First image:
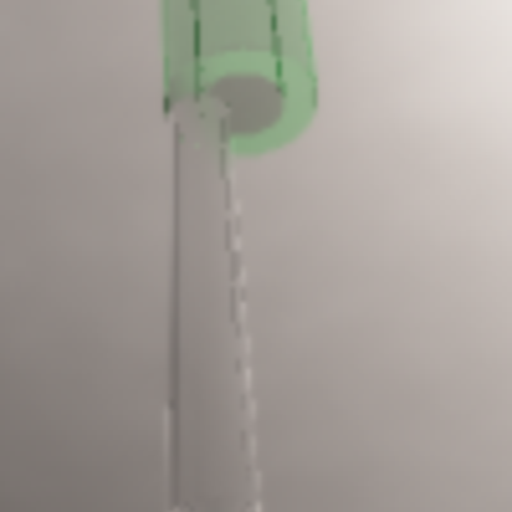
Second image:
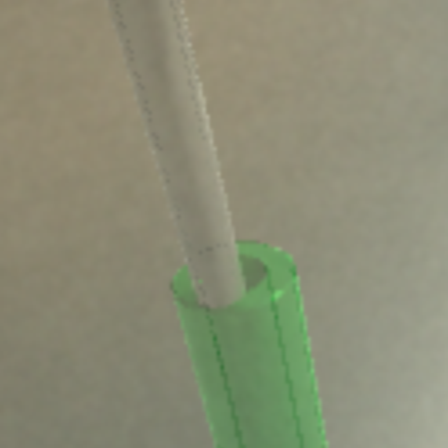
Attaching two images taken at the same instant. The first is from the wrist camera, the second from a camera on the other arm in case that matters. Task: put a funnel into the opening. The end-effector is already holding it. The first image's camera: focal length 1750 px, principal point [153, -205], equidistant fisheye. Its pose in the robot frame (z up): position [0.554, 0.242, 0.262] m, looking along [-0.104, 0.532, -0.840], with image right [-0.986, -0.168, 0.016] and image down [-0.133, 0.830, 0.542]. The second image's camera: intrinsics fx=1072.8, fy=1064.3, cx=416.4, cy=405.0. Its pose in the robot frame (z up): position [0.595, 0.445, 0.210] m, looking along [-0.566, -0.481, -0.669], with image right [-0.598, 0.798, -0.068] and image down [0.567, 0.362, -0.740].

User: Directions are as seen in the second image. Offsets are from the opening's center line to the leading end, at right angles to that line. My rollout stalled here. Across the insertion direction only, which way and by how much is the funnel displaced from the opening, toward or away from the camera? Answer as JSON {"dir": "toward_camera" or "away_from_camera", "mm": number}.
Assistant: {"dir": "toward_camera", "mm": 3.8}

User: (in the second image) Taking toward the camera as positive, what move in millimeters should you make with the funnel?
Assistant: -3.8 mm
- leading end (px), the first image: [199, 116]
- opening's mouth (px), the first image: [241, 105]
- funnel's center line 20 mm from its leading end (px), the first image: [205, 263]
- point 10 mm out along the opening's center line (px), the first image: [247, 176]
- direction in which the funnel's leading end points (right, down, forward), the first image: [0.00, -0.53, 0.85]
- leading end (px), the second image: [220, 292]
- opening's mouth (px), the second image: [233, 274]
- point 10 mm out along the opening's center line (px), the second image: [218, 205]
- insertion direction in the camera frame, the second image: [0.07, 0.74, 0.67]
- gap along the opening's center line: 0.4 mm
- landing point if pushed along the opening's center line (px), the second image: [221, 295]
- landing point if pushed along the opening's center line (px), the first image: [199, 113]
